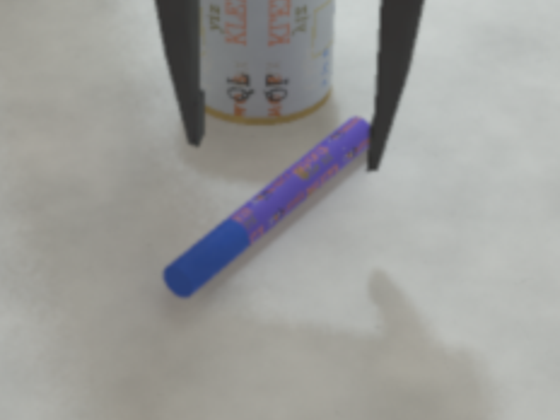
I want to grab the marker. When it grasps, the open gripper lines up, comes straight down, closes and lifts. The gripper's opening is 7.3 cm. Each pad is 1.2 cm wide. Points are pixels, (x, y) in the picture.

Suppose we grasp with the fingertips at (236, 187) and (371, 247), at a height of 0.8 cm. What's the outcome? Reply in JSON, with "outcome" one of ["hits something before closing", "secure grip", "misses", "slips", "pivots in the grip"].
{"outcome": "secure grip"}
